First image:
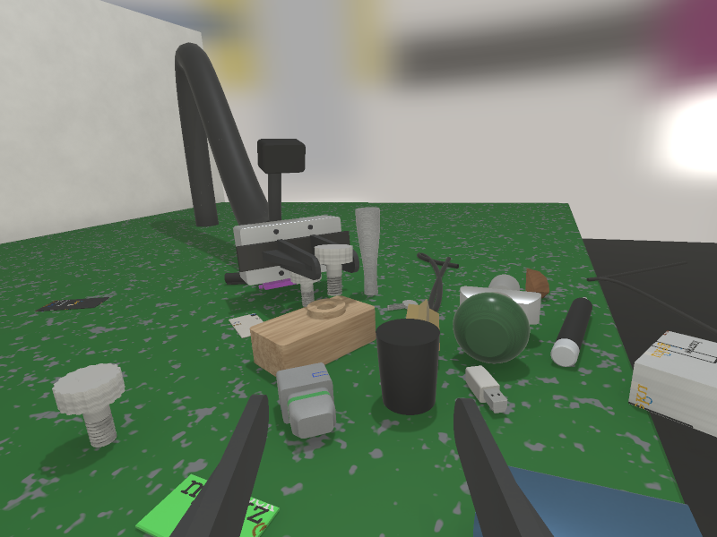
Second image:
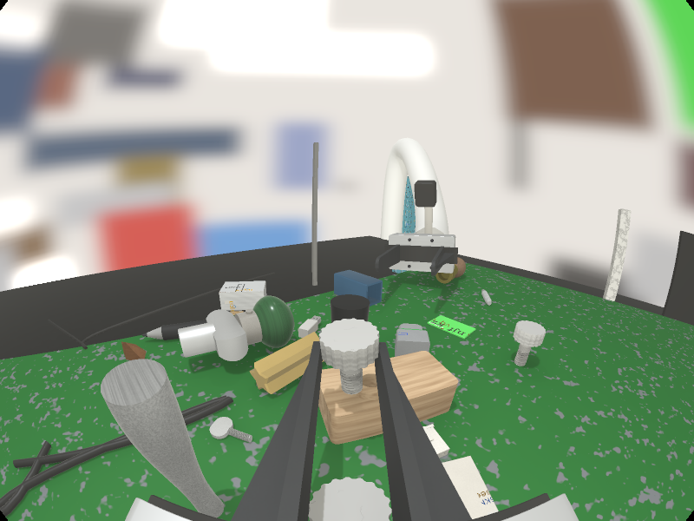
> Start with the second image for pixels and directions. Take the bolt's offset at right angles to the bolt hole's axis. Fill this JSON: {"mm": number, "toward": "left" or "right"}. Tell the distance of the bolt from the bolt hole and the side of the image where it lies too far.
{"mm": 10.8, "toward": "left"}
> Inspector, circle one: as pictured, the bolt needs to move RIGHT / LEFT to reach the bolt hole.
Right
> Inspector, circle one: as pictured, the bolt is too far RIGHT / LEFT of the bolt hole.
Left
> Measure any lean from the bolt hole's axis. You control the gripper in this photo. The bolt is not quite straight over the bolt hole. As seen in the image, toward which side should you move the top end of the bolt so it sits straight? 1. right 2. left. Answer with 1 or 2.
1
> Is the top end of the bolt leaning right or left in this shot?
Left.
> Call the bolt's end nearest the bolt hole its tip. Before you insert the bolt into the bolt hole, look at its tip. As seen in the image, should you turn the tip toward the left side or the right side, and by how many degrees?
The left side, 4.0 degrees
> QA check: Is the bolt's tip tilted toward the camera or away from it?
The tip is tilted 4.5° away from the camera.
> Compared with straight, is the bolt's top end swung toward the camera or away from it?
The top end is swung toward the camera.
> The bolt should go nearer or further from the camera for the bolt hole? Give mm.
Further, 12.7 mm.
